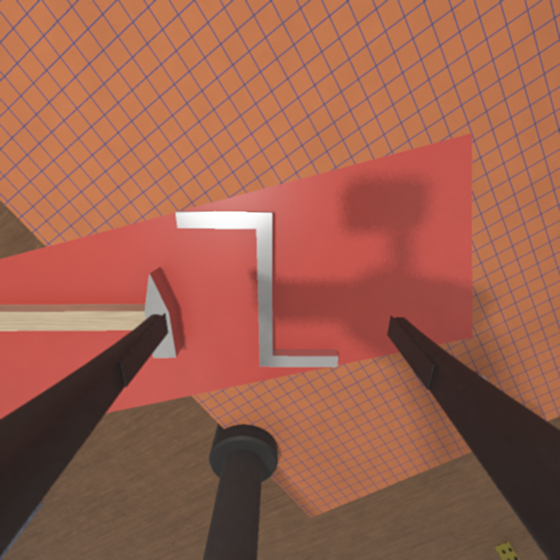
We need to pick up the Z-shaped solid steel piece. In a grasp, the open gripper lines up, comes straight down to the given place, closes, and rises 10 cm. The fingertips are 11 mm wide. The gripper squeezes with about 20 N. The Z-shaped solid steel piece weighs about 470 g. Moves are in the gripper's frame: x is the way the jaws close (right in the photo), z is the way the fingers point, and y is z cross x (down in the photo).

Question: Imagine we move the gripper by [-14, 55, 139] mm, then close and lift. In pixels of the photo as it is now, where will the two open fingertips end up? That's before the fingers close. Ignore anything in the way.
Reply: [215, 304] and [315, 305]

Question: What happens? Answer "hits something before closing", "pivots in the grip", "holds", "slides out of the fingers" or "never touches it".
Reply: holds
